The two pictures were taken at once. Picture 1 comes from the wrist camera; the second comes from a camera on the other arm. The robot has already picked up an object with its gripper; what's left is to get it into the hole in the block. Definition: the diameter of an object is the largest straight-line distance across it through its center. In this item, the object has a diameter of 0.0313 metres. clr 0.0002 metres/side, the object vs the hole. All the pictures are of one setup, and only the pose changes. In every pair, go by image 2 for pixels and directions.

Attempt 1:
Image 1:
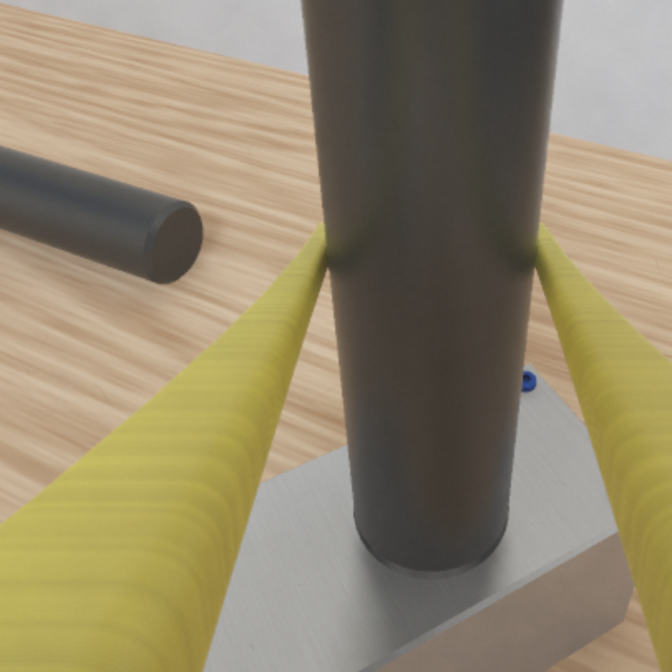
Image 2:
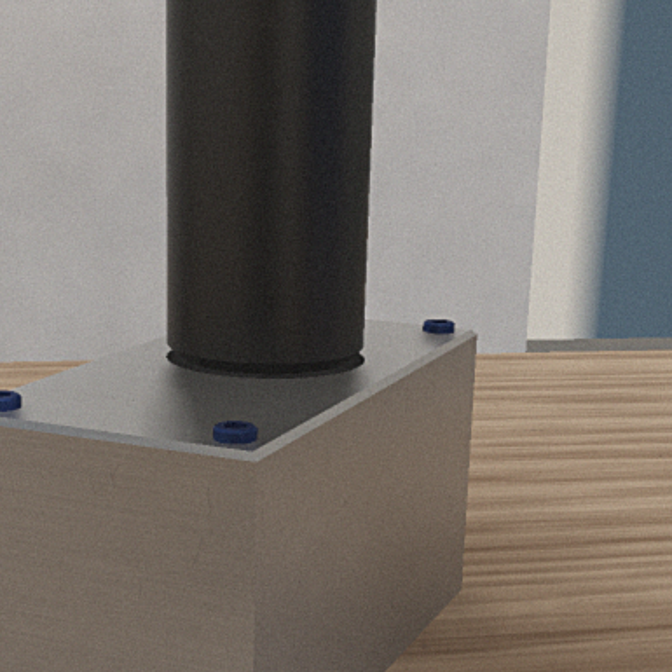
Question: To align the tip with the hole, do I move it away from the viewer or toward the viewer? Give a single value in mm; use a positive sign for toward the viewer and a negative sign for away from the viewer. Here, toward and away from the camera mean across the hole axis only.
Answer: 0

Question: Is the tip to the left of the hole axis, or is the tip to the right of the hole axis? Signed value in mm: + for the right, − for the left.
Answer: 0
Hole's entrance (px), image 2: (265, 356)

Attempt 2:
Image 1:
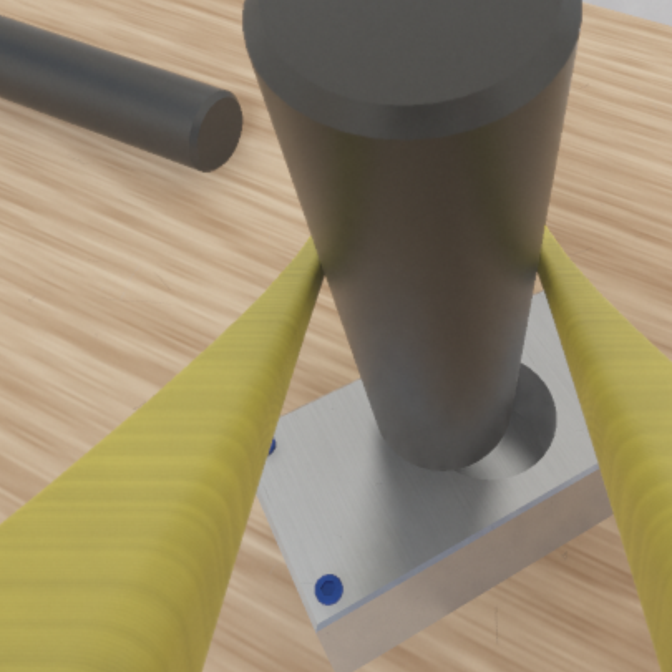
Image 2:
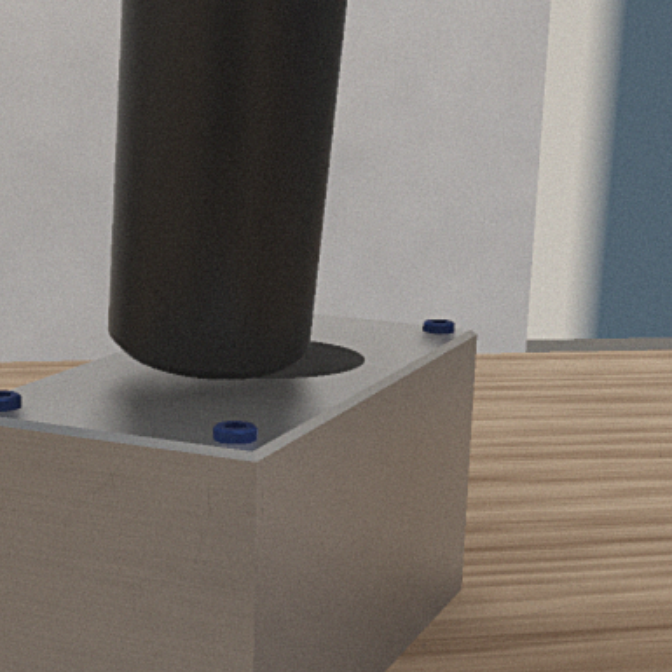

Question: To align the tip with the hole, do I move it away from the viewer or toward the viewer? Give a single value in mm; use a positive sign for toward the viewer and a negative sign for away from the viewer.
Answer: -5

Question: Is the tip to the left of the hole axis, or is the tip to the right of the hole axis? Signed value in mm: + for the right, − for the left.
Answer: -9
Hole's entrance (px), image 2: (265, 356)
